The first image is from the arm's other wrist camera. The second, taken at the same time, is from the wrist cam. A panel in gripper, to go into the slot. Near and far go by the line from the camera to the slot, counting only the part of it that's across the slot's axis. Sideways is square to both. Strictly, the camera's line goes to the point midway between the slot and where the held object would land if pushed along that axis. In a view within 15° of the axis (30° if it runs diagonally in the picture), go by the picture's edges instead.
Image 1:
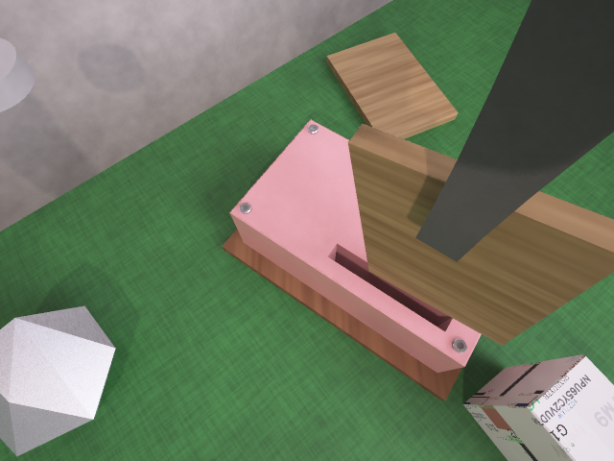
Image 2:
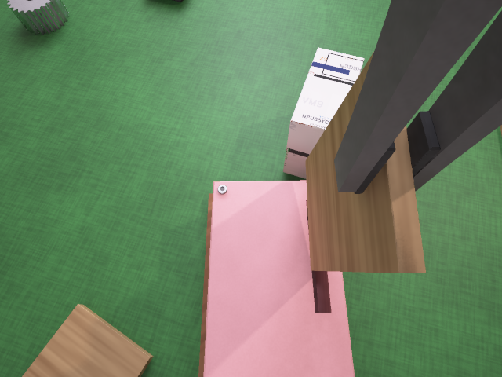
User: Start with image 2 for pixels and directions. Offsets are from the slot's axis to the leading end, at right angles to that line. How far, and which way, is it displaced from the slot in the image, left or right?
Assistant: 11.4 mm left

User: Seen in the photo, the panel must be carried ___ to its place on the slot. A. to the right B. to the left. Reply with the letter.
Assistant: A
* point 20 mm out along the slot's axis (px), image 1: [397, 270]
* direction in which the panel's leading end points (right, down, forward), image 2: [-0.05, 0.24, 0.97]
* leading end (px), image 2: [313, 213]
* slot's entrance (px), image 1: [388, 285]
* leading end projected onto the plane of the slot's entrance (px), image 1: [427, 304]
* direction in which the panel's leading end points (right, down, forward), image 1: [0.20, 0.43, 0.88]

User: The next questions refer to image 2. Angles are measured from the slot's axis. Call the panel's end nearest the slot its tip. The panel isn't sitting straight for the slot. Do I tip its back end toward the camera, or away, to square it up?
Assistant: Away

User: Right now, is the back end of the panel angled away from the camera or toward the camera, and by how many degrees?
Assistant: Toward the camera, 6.0 degrees
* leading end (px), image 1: [434, 299]
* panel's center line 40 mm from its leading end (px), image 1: [447, 261]
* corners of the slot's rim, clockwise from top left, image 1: [337, 243], [453, 316], [445, 332], [327, 256]
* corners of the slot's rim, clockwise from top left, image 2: [306, 200], [320, 200], [331, 312], [315, 313]

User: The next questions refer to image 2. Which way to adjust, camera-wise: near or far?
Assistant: Near.

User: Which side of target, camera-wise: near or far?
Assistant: Far.
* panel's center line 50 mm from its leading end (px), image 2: [349, 187]
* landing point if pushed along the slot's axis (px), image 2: [310, 219]
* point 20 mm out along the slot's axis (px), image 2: [325, 242]

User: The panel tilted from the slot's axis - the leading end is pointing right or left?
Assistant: left
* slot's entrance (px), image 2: [317, 252]
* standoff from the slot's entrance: 9.2 mm

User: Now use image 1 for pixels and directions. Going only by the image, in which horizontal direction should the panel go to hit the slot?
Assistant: Leftward
